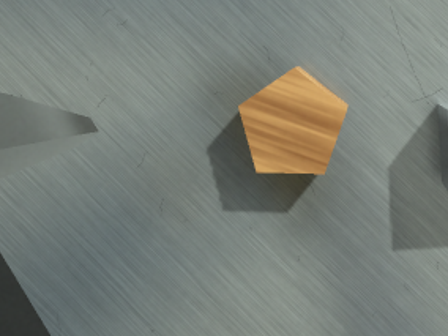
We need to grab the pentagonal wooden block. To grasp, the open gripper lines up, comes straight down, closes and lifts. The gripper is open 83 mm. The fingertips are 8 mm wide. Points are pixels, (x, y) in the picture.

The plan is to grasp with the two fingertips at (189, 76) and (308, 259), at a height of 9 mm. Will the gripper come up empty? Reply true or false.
true
